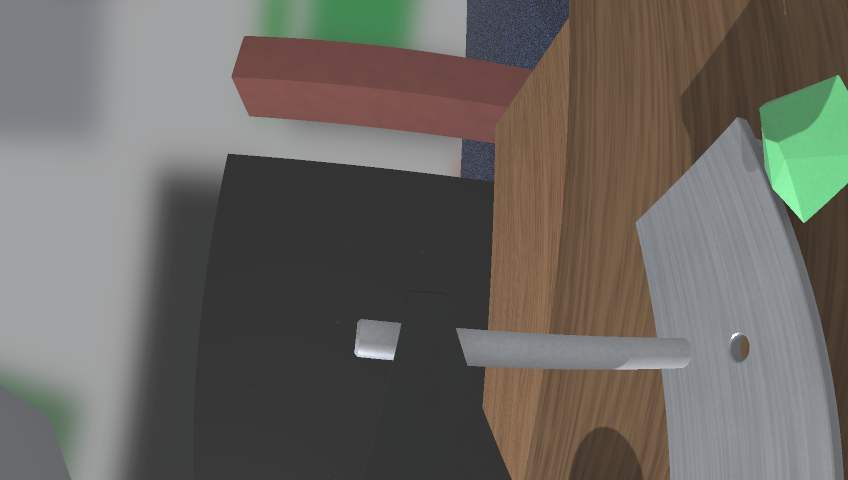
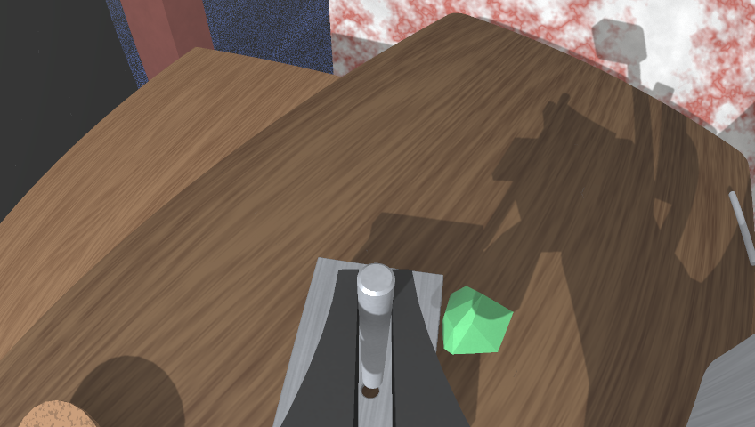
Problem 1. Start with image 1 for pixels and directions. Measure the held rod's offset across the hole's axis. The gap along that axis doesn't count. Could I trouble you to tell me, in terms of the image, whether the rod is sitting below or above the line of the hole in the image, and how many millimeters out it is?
Below, 0.7 mm
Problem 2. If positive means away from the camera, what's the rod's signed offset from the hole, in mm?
-1.3 mm
